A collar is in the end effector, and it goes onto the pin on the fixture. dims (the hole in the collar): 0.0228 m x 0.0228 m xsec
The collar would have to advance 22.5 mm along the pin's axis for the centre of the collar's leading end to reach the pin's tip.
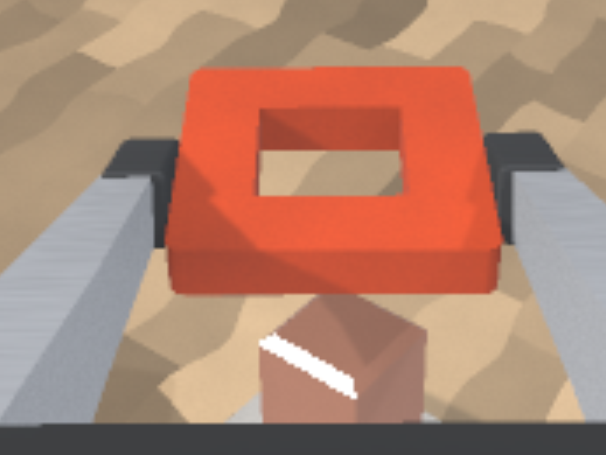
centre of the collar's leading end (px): (330, 193)
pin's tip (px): (343, 328)
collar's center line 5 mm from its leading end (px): (330, 167)
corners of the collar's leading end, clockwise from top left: (195, 110), (465, 107), (499, 296), (168, 296)
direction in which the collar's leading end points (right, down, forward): [0.04, 0.83, 0.56]
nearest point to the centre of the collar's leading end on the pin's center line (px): (343, 219)
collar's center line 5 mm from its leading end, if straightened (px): (330, 167)
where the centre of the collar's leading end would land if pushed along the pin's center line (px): (331, 301)
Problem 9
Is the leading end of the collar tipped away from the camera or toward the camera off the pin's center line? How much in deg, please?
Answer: 2° away
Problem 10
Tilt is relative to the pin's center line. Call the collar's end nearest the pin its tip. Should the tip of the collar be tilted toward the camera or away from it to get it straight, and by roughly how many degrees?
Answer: Toward the camera, 2°
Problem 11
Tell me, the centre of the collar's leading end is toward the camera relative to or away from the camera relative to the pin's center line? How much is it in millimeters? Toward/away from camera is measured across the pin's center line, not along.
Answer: 6.8 mm away
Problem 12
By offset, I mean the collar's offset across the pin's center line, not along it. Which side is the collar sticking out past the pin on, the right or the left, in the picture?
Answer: left
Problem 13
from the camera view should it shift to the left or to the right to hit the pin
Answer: to the right
